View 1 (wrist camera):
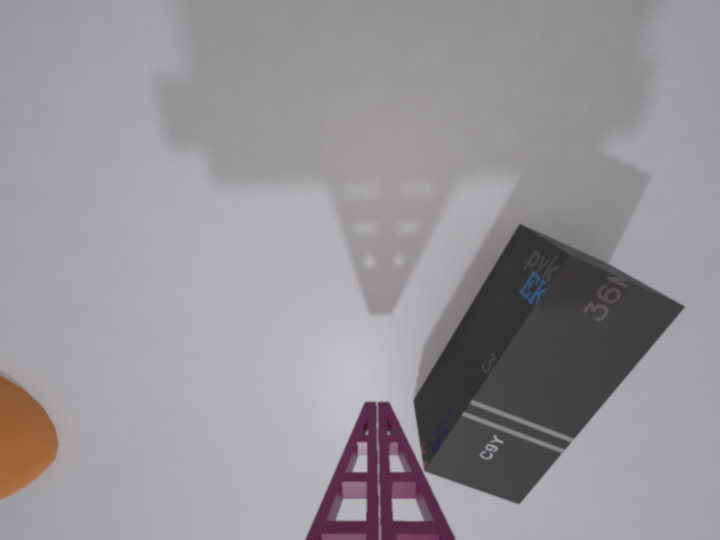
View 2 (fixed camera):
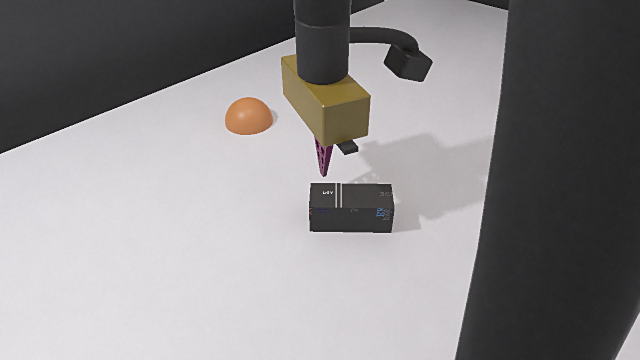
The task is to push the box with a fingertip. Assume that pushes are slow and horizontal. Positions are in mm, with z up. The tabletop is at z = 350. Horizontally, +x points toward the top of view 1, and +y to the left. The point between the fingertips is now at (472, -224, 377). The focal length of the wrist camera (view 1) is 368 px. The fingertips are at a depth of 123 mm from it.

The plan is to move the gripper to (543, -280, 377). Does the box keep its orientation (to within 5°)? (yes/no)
yes
